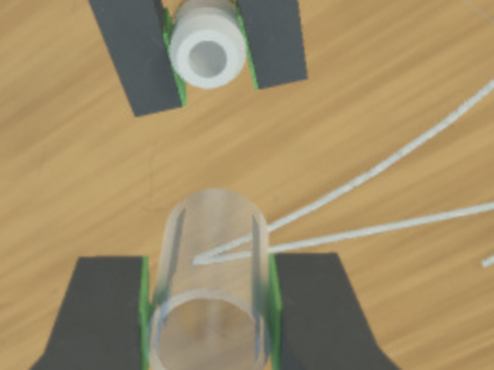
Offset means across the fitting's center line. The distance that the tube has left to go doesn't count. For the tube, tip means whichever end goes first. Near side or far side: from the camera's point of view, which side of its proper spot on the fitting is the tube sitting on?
Far side
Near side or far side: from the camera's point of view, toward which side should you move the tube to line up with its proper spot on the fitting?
Near side
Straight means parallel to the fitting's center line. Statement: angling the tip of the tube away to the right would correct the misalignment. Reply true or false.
false
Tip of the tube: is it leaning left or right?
Right.
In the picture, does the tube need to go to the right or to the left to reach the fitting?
It needs to go to the left.
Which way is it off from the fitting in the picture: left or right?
Right
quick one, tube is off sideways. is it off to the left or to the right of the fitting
to the right
